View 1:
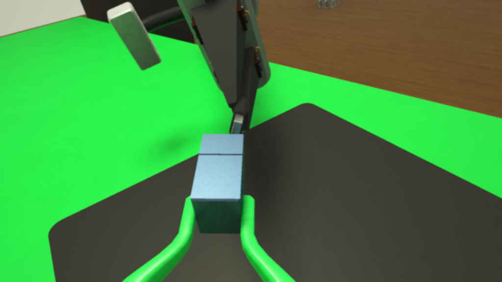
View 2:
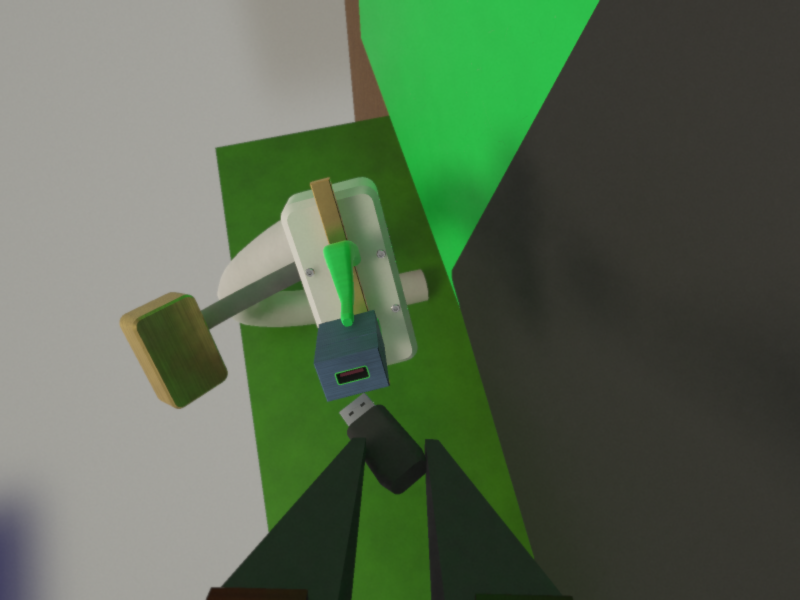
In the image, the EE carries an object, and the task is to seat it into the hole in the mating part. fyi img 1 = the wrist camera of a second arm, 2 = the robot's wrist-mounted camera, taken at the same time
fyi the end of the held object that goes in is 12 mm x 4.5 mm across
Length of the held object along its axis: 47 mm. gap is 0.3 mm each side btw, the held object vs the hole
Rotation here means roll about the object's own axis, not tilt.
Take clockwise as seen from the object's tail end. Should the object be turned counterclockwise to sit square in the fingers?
No
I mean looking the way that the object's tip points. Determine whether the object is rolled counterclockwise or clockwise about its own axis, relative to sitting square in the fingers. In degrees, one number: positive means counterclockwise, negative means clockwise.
32
